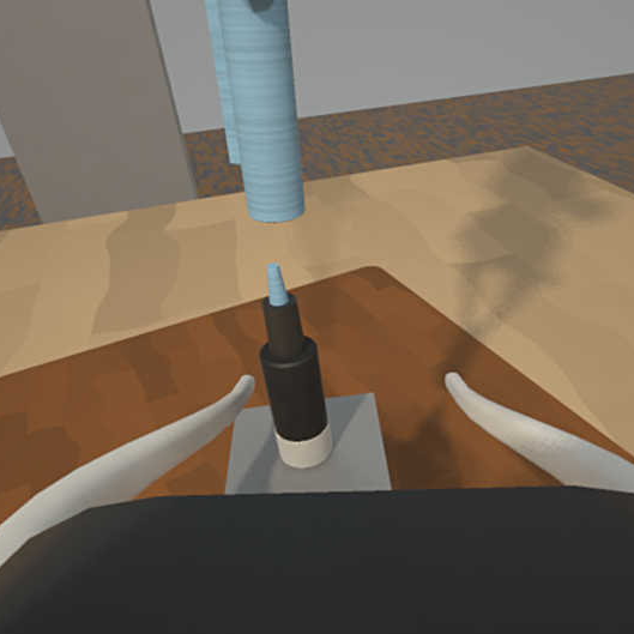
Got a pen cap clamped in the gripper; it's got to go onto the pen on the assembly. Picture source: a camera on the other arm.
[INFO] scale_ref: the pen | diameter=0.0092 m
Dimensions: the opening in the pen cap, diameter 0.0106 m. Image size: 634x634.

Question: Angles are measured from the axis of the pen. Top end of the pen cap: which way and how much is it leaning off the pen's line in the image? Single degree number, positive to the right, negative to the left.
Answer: 3°

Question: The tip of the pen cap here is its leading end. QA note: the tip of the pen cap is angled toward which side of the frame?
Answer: Left

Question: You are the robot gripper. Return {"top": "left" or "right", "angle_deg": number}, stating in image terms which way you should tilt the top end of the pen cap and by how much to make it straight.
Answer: {"top": "left", "angle_deg": 3}

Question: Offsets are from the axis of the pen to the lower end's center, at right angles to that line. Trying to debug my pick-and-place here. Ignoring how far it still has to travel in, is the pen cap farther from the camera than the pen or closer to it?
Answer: Farther

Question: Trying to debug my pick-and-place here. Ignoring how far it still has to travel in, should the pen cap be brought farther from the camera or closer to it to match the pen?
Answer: Closer

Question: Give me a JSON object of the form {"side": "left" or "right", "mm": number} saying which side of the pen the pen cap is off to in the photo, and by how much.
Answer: {"side": "right", "mm": 3.1}

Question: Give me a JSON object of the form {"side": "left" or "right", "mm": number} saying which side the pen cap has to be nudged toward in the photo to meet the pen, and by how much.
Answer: {"side": "left", "mm": 3.1}

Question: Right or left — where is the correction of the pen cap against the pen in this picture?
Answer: Left
